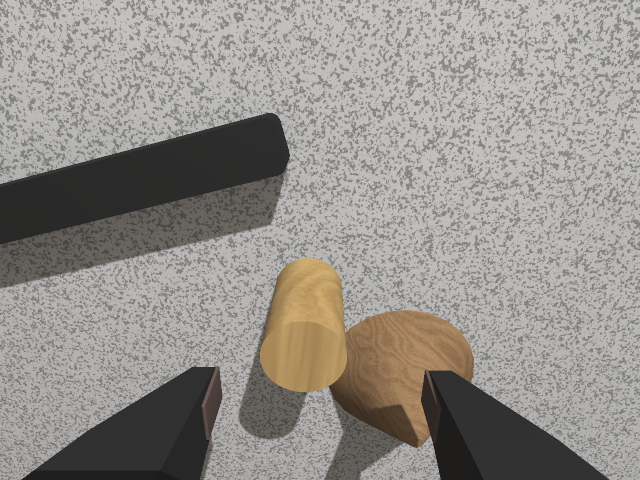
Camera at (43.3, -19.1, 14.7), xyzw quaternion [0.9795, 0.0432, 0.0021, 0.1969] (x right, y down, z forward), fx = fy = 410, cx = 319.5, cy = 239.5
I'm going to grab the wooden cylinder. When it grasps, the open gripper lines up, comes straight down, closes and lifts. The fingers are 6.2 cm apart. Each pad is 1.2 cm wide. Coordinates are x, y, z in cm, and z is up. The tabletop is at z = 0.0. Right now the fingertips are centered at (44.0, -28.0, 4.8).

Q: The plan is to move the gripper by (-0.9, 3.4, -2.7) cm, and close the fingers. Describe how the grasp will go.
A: The fingers miss it, and close on air.

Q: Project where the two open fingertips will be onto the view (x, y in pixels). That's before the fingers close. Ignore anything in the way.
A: (212, 245) and (396, 247)

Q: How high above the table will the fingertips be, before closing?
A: 2.1 cm

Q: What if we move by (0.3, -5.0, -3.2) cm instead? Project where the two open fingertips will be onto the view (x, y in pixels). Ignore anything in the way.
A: (245, 422) and (390, 425)

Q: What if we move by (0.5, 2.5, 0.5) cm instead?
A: (234, 324) and (461, 327)

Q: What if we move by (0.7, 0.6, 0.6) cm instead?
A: (239, 383) and (454, 386)

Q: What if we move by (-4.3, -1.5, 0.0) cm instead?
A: (85, 408) and (279, 411)
